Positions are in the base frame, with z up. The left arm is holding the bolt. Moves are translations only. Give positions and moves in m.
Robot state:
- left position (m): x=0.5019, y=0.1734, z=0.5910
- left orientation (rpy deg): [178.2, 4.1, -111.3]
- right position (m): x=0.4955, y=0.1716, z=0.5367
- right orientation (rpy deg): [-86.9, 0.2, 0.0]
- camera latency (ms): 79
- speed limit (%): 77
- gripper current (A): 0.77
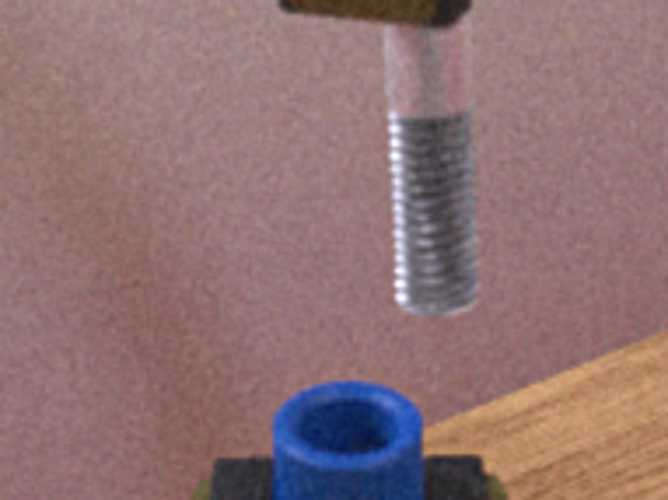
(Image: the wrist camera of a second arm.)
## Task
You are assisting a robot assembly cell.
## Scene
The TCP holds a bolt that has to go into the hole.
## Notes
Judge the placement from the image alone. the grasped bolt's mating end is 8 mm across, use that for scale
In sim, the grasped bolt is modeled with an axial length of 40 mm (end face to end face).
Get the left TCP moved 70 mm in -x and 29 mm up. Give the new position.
x=0.4319, y=0.1734, z=0.6200
